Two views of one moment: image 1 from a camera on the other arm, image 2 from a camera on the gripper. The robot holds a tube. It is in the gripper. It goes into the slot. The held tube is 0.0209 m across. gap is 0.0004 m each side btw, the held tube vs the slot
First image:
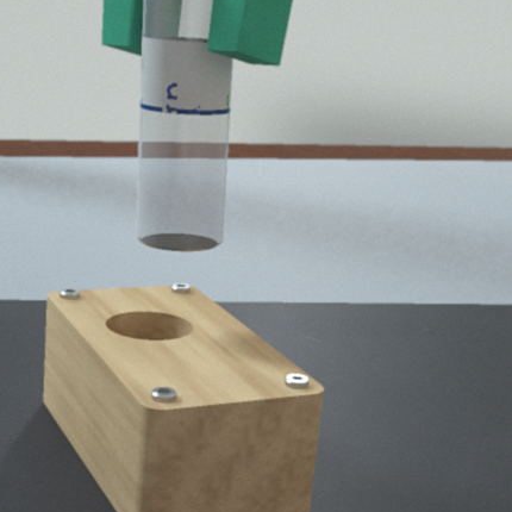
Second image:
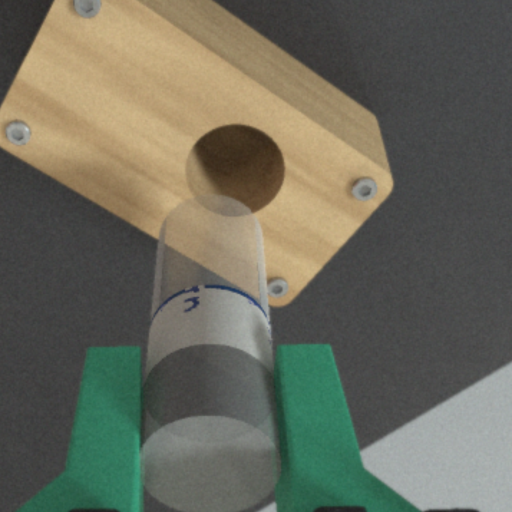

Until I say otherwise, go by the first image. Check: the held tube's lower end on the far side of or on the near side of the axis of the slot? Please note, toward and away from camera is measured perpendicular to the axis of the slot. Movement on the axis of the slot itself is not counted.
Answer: Far side

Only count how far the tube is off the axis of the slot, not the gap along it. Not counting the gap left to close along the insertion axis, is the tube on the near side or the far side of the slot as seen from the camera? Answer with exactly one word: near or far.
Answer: far

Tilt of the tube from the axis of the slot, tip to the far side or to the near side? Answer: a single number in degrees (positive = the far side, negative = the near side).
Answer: -1

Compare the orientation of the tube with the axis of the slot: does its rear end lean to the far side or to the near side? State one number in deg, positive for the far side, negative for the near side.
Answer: 1

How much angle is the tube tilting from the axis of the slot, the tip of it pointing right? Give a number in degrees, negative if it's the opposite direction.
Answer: 2
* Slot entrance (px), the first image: (149, 325)
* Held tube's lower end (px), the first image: (179, 242)
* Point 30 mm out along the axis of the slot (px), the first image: (157, 206)
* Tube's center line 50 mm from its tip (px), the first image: (188, 29)
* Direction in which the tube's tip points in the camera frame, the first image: [-0.07, 0.96, 0.27]
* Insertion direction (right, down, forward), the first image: [-0.10, 0.95, 0.29]
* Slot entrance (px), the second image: (234, 172)
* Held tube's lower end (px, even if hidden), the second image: (210, 239)
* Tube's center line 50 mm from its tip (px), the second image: (209, 405)
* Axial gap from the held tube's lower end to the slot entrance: 21.5 mm
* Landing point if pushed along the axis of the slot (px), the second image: (214, 188)
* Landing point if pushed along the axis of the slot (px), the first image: (173, 326)
